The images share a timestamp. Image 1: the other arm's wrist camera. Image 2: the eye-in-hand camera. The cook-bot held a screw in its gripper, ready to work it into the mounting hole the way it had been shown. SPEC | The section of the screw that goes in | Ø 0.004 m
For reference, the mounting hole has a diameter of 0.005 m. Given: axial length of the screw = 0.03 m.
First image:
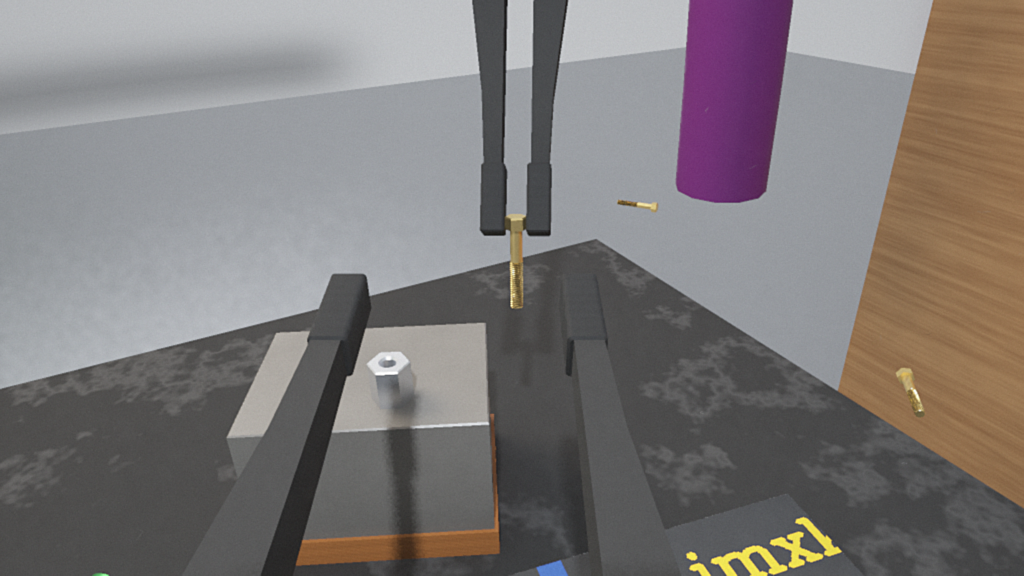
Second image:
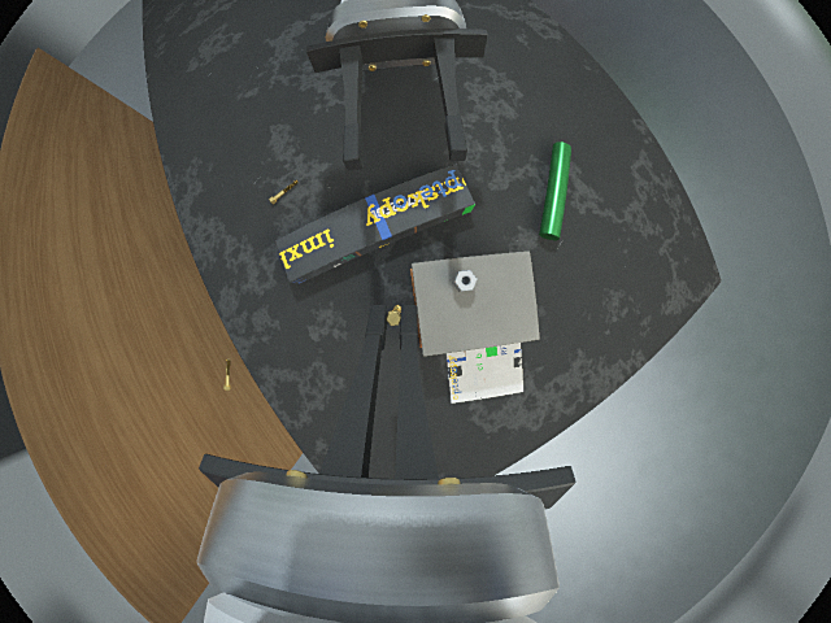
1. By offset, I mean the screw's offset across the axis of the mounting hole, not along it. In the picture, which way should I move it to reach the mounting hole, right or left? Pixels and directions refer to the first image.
left
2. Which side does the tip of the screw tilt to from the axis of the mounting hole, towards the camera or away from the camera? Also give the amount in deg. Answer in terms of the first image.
7° towards
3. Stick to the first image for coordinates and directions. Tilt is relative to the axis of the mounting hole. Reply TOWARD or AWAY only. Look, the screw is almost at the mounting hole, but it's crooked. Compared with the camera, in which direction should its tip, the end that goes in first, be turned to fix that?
AWAY
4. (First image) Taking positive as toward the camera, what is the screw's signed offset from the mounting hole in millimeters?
-8.4 mm
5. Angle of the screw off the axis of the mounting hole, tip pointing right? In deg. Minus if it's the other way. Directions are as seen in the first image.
-1
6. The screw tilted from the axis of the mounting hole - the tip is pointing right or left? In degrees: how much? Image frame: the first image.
1° left
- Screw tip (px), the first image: (517, 306)
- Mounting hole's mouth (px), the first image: (388, 362)
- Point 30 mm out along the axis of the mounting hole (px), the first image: (376, 276)
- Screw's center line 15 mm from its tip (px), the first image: (516, 262)
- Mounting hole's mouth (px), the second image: (466, 280)
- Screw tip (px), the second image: (397, 308)
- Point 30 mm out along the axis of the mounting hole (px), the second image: (476, 276)
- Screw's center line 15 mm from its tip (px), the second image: (395, 313)
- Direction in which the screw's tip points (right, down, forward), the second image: [0.00, -0.16, 0.99]
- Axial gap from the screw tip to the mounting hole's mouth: 0.0114 m
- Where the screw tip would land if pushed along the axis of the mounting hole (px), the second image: (398, 308)
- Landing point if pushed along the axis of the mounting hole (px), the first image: (517, 336)
